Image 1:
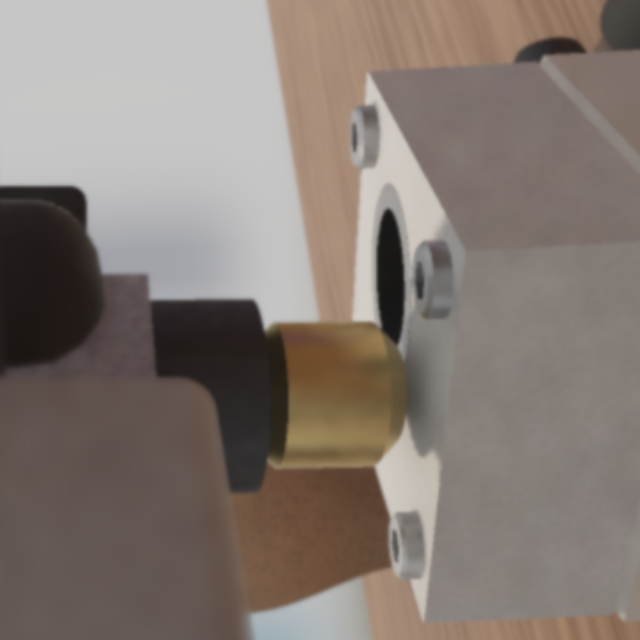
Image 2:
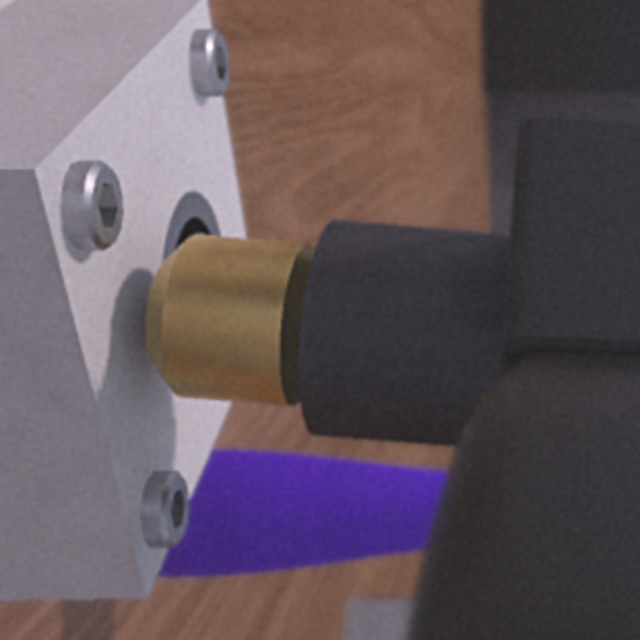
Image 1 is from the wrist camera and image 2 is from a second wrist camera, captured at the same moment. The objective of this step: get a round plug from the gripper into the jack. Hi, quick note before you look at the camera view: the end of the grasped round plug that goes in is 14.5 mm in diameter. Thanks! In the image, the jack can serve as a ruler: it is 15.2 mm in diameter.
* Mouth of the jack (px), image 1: (390, 279)
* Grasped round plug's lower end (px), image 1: (391, 393)
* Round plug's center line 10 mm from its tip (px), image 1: (292, 394)
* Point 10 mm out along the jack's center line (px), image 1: (295, 284)
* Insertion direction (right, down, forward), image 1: [1.00, -0.05, -0.03]
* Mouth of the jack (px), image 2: (196, 292)
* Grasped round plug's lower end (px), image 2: (167, 314)
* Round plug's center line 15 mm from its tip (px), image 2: (337, 328)
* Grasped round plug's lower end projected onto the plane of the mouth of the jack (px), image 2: (144, 314)
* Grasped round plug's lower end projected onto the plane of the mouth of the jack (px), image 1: (412, 392)
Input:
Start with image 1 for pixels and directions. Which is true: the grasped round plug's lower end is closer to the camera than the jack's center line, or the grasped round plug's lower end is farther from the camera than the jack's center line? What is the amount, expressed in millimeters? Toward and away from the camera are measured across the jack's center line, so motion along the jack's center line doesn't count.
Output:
8.5 mm closer
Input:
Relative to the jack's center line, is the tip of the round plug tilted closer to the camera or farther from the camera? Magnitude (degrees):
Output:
4.8° farther
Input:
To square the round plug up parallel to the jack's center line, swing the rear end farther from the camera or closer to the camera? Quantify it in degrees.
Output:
4.8° farther
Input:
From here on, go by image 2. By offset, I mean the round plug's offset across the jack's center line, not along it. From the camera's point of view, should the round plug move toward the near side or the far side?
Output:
Toward the far side.
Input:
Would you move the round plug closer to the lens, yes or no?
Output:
No
